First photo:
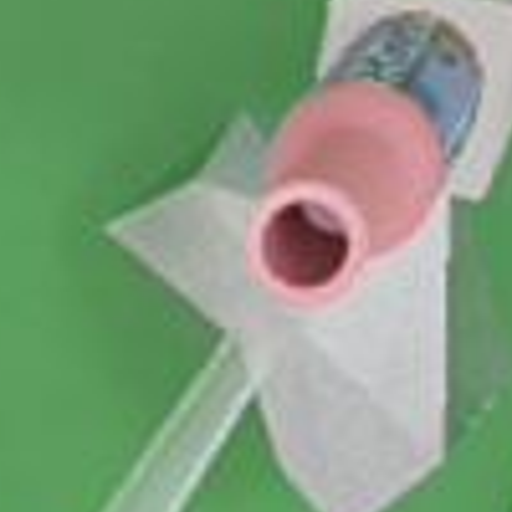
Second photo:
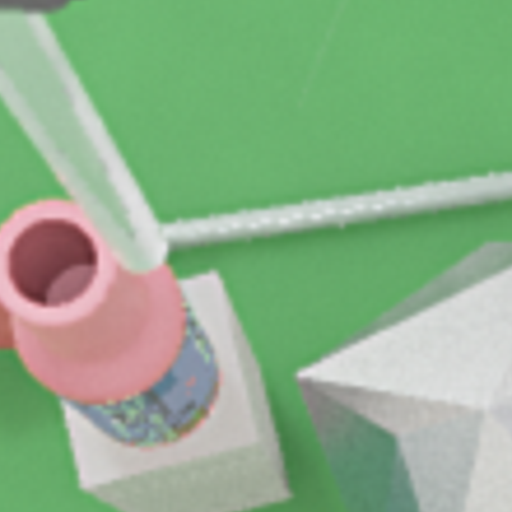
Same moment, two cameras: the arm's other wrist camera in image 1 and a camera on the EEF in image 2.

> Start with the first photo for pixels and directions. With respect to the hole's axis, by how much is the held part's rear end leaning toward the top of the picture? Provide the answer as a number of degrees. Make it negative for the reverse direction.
0

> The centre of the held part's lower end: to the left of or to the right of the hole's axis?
left

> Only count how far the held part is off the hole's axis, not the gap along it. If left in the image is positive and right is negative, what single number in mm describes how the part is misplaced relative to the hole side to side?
+5.0 mm

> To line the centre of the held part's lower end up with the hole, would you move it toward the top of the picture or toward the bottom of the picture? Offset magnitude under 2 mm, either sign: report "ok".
up

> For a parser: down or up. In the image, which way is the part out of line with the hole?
down
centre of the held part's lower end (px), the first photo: [246, 352]
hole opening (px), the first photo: [304, 245]
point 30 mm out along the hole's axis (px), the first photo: [261, 309]
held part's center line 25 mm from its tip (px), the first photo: [206, 413]
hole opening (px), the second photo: [52, 262]
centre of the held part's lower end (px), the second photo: [140, 247]
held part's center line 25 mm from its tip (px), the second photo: [110, 200]
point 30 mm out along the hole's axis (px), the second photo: [7, 209]
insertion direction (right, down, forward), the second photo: [-0.04, 0.22, 0.98]
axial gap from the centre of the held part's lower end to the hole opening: 10.7 mm
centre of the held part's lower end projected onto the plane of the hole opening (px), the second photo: [150, 264]
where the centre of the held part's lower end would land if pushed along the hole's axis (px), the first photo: [262, 328]
